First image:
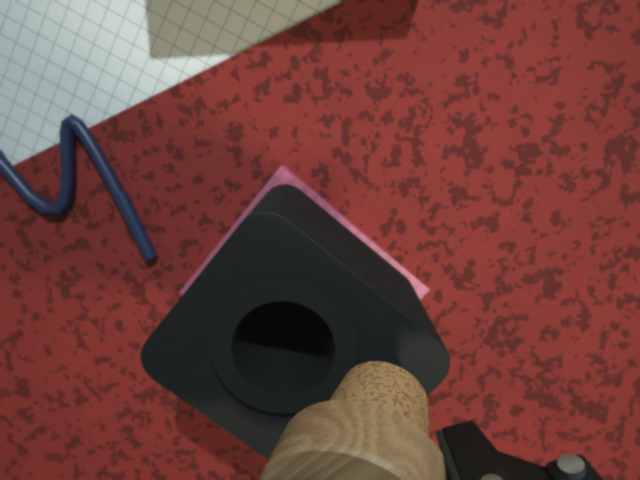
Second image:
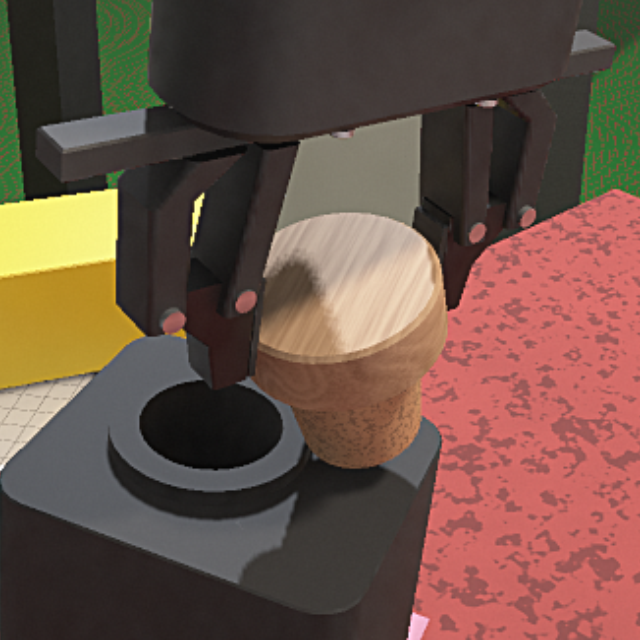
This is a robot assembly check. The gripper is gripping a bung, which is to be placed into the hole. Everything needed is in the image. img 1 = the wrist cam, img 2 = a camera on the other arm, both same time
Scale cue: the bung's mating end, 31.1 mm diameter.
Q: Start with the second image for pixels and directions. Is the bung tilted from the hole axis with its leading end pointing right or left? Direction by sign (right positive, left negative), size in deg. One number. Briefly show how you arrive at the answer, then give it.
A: Leading end at (361, 420)
30 mm back along its center line: (342, 323)
If it were straight, that would be at (378, 304)
The difference has a component of 34.8 px left
At about 4.79 px/mm, that's 34.8 / 4.79 = 7.3 mm
Its tail end leans asin(7.3 / 30) = 14° that way, so its leading end points right
Answer: 14

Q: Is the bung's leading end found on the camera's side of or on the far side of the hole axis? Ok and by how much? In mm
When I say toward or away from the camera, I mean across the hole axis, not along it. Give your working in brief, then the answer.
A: The second image: leading end at (361, 420), hole at (211, 422)
The first image: leading end at (383, 398), hole at (283, 349)
Let g be the gap along the axis, d the offset away from the second image's camera, and s the offset to the right in the second image
s ≈ 32.9 mm
In the second image it looks 2.4 mm out along the axis: 0.79 g + 0.61 d - 0.04 s = 2.4
In the first image it looks 9.0 mm out along the axis: 0.48 g - 0.86 d + 0.14 s = 9.0
Solving: g = 6.0 mm, d = -1.7 mm
Answer: Camera's side, 1.7 mm

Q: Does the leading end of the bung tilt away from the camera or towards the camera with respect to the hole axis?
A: Away

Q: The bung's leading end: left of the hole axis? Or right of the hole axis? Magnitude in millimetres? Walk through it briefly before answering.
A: Leading end at (361, 420), hole at (211, 422)
Gap along the axis ≈ 6.1 mm
Pushed straight in, it lands at (358, 442)
Its miss has a component of 148.0 px right
Scale that way ≈ 4.5 px/mm
Offset = 148.0 / 4.5 = 32.9 mm
Answer: Right, 32.9 mm
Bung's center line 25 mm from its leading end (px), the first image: (364, 464)
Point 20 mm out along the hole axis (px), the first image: (276, 386)
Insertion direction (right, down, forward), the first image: [0.01, -0.25, 0.97]
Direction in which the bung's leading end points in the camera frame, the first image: [0.31, -0.35, 0.89]
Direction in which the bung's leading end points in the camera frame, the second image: [0.13, 0.79, 0.60]
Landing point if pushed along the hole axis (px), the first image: (380, 387)
